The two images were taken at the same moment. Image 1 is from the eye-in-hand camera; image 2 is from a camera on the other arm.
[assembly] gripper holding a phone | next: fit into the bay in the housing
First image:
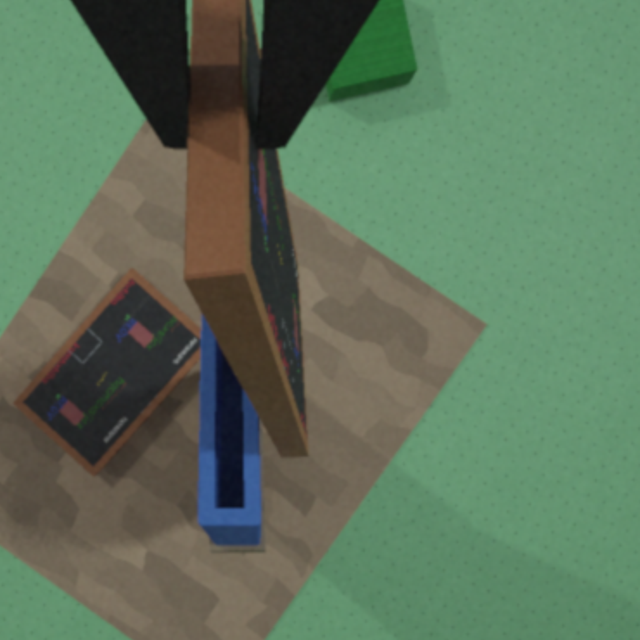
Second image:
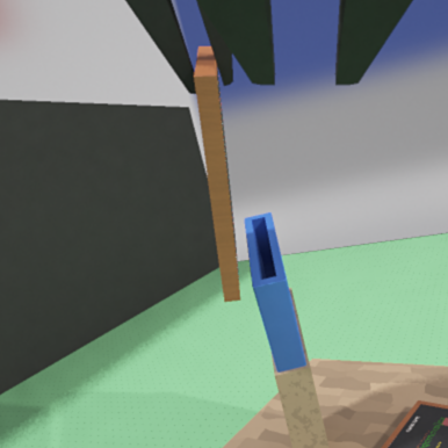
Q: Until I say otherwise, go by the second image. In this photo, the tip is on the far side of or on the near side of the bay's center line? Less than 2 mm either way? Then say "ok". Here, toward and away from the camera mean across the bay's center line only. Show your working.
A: The second image: tip at (230, 265), bay at (262, 245)
The first image: tip at (290, 355), bay at (229, 400)
Let g be the gap along the axis, d the offset away from the second image's camera, and s the offset to the right in the second image
s ≈ -22.4 mm
In the second image it looks -6.9 mm out along the axis: 0.85 g + 0.53 d + 0.02 s = -6.9
In the first image it looks 12.0 mm out along the axis: 0.32 g - 0.95 d + 0.04 s = 12.0
Solving: g = 0.7 mm, d = -13.3 mm
Final answer: near side
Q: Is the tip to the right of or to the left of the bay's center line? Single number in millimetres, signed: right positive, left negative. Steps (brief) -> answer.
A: Tip at (230, 265), bay at (262, 245)
Gap along the axis ≈ 0.9 mm
Pushed straight in, it lands at (230, 266)
Its miss has a component of 36.5 px left
Scale that way ≈ 1.63 px/mm
Offset = 36.5 / 1.63 = 22.4 mm
Final answer: -22.4
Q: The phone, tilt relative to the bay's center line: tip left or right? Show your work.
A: Tip at (230, 265)
50 mm back along its center line: (221, 189)
If it were straight, that would be at (207, 191)
The difference has a component of 14.4 px right
At about 1.87 px/mm, that's 14.4 / 1.87 = 7.7 mm
Its tail end leans asin(7.7 / 50) = 9° that way, so its tip points left
Final answer: left
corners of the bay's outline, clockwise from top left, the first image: (215, 306), (242, 305), (244, 508), (214, 508)
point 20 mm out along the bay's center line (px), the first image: (226, 379)
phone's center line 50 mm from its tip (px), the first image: (270, 284)
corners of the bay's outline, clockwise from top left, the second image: (251, 219), (264, 216), (276, 276), (260, 280)
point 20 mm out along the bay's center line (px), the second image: (255, 218)
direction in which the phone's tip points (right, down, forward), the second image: [0.01, 0.84, 0.55]
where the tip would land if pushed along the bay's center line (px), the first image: (290, 356)
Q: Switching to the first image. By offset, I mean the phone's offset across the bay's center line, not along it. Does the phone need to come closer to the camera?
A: Yes.
